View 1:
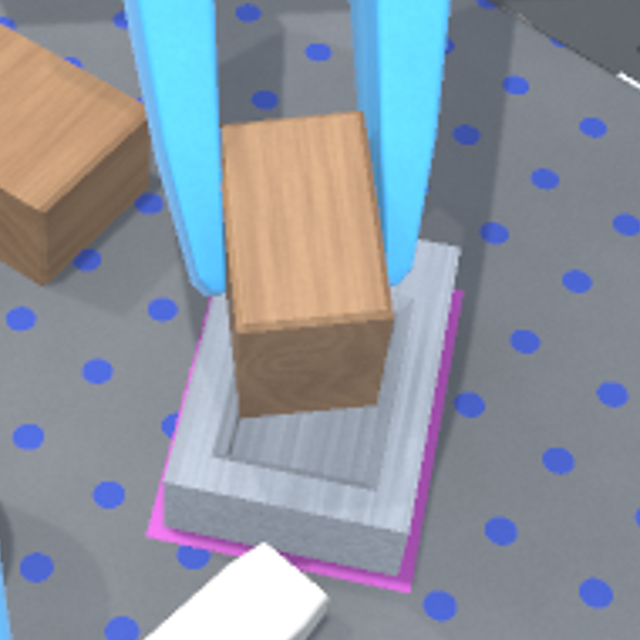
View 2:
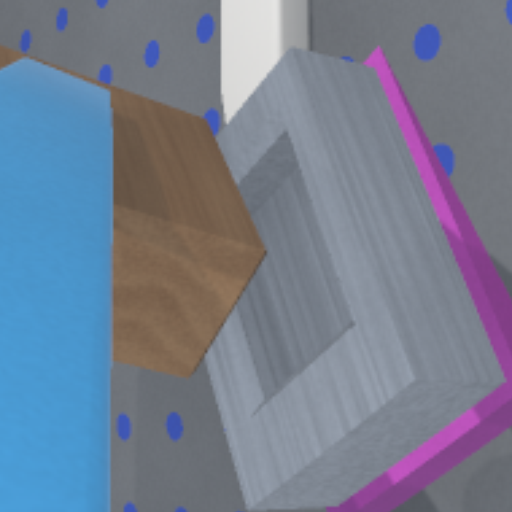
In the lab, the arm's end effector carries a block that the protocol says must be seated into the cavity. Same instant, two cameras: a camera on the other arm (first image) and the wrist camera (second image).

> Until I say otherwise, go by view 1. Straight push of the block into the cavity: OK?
No. Swing the block's rear end 10 degrees to the far side, pivoting on its leading end. Turn it 18 degrees clockwise, as seen from its rear end. Move the block 3.8 mm right and 1.8 mm to the near side. Then push it straight in.
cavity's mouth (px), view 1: [315, 374]
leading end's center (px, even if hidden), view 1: [296, 319]
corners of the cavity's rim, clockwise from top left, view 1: [269, 280], [399, 305], [365, 476], [227, 447]
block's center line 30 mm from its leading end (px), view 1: [301, 230]
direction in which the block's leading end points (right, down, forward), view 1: [0.05, 0.36, 0.93]
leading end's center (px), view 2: [203, 244]
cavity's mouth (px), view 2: [263, 261]
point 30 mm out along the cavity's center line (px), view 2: [54, 235]
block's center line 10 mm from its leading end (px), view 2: [130, 222]
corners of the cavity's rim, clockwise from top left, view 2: [274, 125], [340, 318], [252, 398], [199, 213]
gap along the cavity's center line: 11.9 mm
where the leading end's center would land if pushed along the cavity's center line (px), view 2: [282, 253]
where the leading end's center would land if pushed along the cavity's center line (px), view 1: [291, 361]
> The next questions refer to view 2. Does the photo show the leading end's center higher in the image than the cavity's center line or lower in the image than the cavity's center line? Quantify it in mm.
higher, 1.3 mm
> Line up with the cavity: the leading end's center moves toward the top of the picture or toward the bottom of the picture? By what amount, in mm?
down, 1.3 mm
